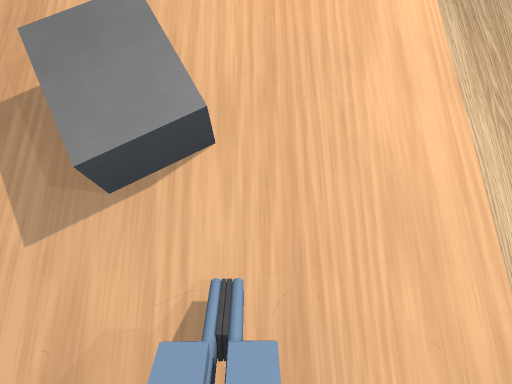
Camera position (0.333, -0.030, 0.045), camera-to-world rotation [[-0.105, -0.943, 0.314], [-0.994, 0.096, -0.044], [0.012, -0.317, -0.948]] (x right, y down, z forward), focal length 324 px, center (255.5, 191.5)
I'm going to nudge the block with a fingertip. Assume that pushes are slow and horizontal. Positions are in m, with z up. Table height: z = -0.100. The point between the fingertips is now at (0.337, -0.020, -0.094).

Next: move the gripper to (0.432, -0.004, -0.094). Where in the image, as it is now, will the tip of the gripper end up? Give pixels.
(179, 97)

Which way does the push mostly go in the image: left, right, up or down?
up

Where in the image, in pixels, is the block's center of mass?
(122, 89)

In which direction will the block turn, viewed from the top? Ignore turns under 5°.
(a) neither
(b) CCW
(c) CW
b

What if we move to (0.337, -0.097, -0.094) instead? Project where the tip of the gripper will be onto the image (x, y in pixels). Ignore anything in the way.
(409, 271)
